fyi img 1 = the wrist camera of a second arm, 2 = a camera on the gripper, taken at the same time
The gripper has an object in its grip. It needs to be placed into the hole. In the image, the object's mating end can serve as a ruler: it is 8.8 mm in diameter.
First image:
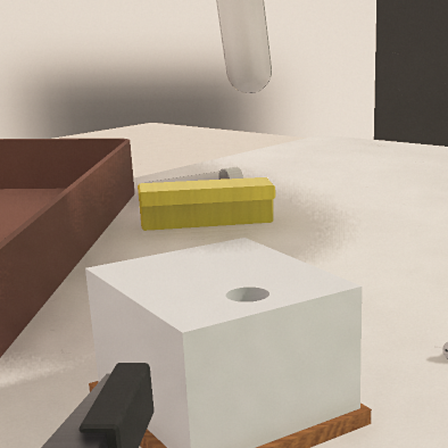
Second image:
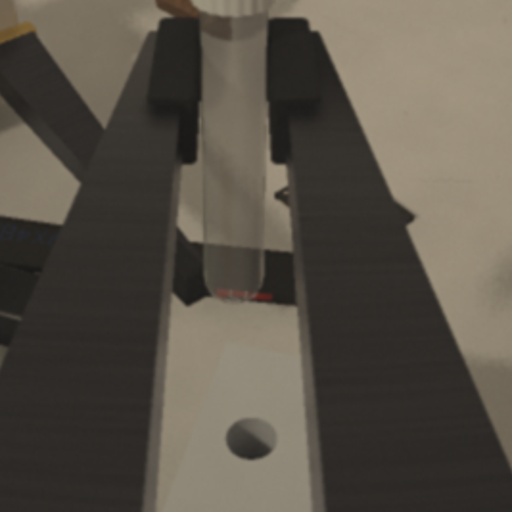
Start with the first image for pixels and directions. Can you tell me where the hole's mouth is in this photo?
[247, 294]
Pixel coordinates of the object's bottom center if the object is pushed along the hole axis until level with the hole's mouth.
[258, 296]
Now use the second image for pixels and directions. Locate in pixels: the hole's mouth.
[251, 438]
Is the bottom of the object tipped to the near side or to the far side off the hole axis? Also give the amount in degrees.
near side, 8°
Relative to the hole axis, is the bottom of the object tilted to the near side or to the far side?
near side
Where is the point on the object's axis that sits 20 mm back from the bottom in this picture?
[233, 192]
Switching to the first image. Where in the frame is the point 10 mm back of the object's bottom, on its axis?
[245, 39]
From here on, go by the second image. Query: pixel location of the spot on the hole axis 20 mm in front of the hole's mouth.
[252, 377]
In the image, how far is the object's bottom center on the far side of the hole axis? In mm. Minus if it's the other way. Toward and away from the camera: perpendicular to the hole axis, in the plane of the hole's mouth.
-0.3
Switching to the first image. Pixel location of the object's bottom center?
[251, 93]
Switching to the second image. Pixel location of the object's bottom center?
[233, 296]
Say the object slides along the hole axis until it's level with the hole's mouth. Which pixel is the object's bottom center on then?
[235, 439]
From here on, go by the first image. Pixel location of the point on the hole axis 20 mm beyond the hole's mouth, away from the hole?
[244, 203]
